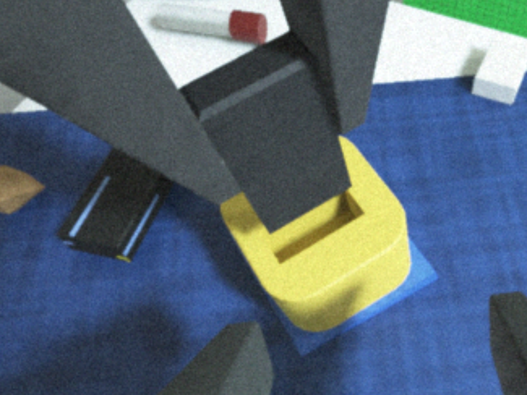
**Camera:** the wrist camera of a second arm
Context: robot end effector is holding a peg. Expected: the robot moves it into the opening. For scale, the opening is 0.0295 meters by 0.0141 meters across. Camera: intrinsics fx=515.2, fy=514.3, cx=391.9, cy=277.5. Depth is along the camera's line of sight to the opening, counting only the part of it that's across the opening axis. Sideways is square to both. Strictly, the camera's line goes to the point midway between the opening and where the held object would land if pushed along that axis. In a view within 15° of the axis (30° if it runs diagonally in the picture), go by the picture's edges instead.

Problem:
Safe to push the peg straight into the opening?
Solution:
Yes. It's lined up and straight, so guide it straight in.
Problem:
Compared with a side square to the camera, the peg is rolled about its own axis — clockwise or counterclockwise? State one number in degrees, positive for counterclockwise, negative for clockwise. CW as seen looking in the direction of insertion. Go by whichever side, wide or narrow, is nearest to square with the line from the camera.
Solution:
9
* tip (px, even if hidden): (303, 199)
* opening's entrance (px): (311, 222)
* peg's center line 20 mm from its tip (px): (283, 154)
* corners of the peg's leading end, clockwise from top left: (259, 210), (332, 168), (347, 188), (272, 232)
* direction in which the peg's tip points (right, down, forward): [0.09, 0.41, 0.91]
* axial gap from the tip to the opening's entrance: 11.4 mm
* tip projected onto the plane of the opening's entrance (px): (312, 220)
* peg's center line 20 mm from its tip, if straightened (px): (283, 154)
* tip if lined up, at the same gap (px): (302, 201)
